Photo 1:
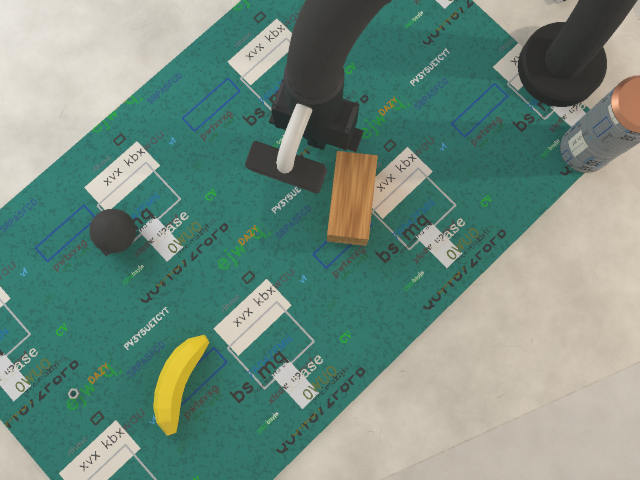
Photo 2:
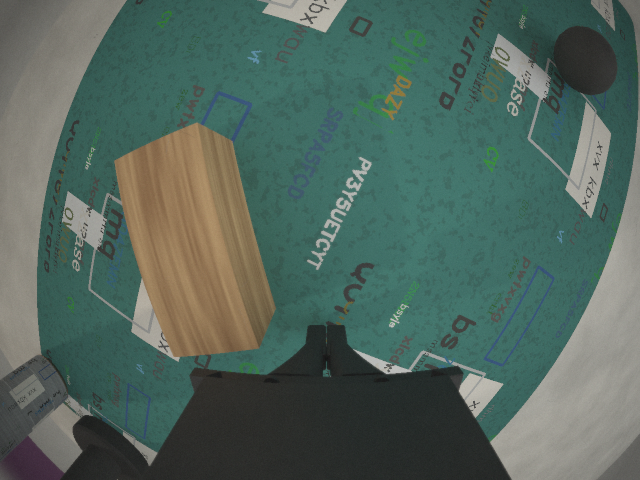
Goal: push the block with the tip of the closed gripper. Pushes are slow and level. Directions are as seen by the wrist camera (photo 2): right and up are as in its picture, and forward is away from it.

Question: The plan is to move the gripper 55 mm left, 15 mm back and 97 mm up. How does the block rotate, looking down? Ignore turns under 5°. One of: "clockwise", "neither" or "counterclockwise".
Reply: counterclockwise

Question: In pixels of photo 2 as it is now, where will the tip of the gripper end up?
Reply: (211, 132)

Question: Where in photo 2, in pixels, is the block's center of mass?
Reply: (198, 243)

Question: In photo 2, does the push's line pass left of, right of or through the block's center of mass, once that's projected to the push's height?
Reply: Right of it
